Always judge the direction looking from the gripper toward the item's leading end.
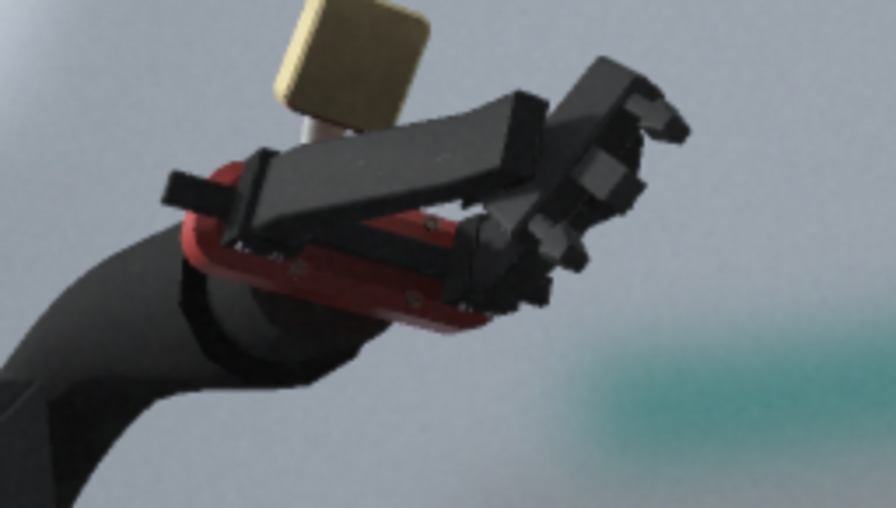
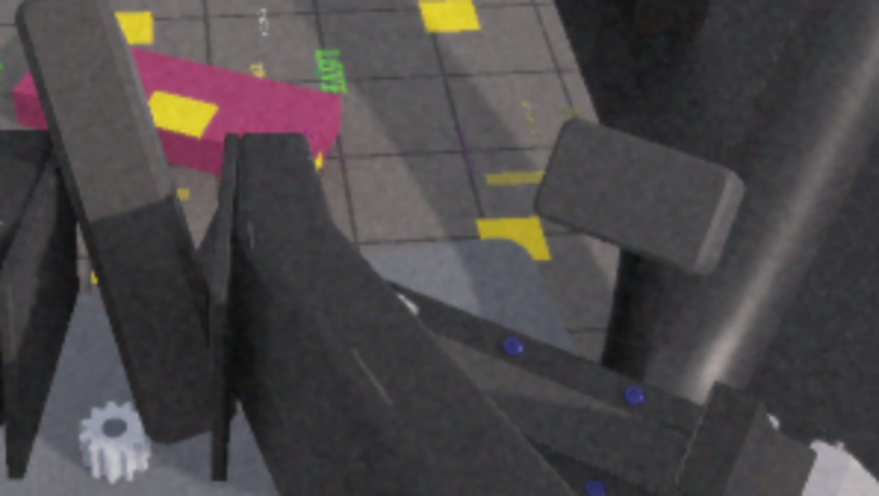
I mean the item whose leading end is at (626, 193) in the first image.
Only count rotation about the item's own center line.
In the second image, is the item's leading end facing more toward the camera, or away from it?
away
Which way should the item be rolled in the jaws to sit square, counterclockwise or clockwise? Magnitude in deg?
clockwise, 18.7 deg
